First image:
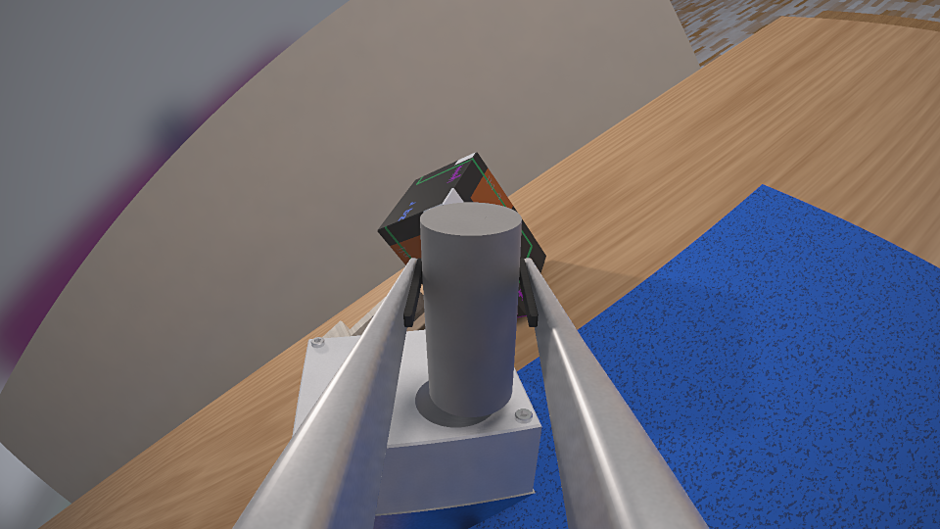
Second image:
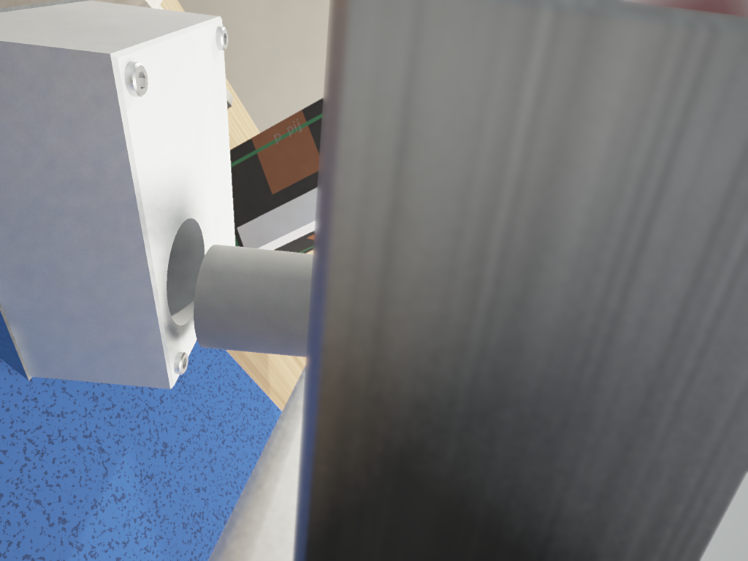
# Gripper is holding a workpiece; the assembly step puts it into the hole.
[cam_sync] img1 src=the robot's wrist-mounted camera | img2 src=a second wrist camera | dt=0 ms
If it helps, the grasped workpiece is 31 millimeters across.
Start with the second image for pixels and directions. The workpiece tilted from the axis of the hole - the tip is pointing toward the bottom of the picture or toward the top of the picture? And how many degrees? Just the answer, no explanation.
0.0°
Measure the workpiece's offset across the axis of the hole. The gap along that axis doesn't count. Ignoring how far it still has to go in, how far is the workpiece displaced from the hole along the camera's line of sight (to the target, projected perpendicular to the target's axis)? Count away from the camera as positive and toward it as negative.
-0.8 mm
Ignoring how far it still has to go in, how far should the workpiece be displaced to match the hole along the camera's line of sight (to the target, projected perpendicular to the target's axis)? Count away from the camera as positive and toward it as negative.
+0.8 mm
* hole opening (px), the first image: (456, 398)
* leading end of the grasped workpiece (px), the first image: (470, 388)
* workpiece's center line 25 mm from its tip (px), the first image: (470, 333)
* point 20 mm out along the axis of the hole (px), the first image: (455, 357)
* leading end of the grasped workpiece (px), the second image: (211, 295)
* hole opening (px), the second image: (187, 271)
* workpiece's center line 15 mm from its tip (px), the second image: (261, 300)
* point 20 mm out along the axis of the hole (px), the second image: (254, 278)
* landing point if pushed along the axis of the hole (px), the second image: (184, 293)
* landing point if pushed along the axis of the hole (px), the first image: (470, 404)
